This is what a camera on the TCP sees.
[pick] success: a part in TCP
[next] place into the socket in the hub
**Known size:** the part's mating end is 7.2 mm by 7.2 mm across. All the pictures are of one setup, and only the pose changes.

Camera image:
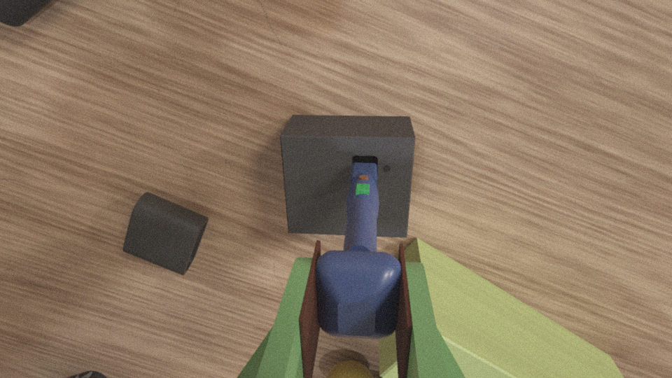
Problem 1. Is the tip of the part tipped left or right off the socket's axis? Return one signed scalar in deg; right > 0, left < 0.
0.0

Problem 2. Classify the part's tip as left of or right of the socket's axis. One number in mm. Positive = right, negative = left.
0

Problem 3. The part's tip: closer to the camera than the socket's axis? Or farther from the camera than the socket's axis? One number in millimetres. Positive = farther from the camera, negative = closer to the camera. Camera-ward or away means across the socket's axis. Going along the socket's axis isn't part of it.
0

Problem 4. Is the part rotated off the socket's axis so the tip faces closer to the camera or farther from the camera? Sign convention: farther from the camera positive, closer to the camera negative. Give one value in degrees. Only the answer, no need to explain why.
0.0

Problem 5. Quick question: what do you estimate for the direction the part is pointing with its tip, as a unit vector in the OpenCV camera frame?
[0.09, -0.46, 0.89]

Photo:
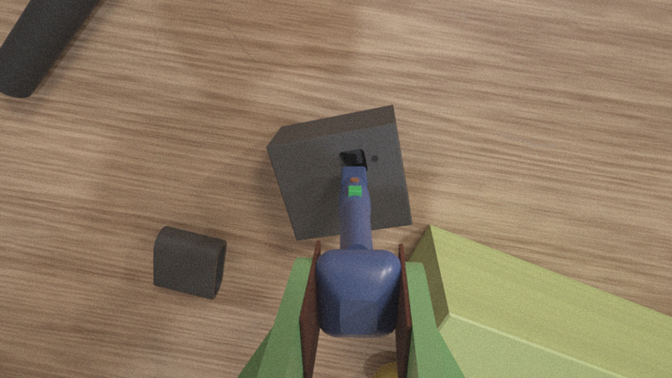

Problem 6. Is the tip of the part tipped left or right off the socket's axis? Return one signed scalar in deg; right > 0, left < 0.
-4.2

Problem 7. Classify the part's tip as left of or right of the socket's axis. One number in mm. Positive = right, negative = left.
1

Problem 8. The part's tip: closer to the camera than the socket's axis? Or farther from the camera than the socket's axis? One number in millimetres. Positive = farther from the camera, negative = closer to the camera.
2

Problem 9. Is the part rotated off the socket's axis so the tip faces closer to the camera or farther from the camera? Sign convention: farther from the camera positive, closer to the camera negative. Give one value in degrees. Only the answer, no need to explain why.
1.2

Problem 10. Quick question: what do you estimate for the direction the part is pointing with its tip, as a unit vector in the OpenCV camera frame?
[0.02, -0.43, 0.90]

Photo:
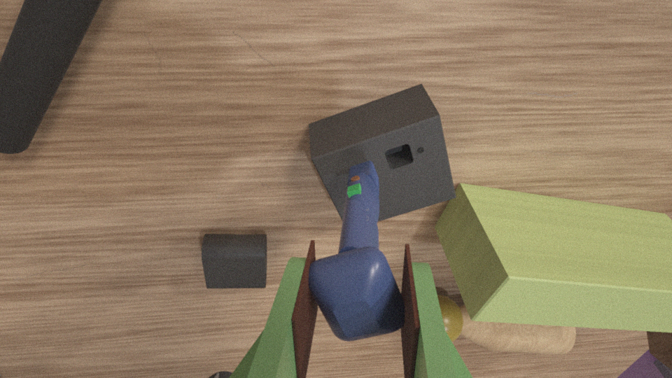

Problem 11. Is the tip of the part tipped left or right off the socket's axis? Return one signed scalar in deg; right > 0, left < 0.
5.7

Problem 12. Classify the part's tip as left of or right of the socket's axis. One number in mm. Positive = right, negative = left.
-11

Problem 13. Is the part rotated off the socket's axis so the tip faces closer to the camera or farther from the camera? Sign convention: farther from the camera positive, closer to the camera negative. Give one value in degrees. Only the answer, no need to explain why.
15.2

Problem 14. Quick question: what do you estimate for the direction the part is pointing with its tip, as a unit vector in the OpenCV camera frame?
[0.09, -0.46, 0.89]

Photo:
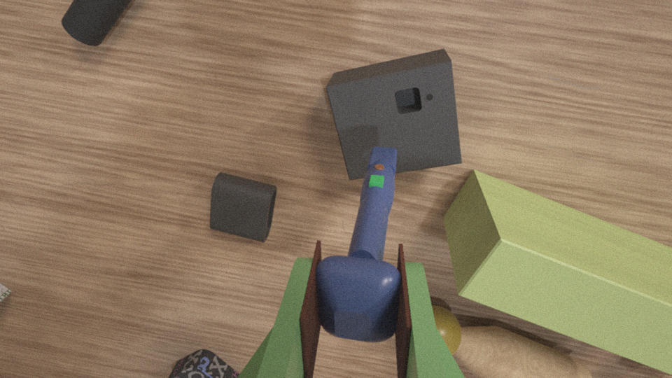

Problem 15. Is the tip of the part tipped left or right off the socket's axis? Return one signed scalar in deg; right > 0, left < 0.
4.0

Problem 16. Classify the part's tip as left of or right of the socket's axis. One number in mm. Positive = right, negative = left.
-7

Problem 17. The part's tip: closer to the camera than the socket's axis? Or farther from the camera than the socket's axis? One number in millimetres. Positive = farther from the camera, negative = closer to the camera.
9

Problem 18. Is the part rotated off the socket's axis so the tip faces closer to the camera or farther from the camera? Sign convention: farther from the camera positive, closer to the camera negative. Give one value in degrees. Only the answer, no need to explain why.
-5.4

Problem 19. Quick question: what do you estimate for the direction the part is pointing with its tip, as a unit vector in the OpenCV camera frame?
[0.19, -0.56, 0.81]
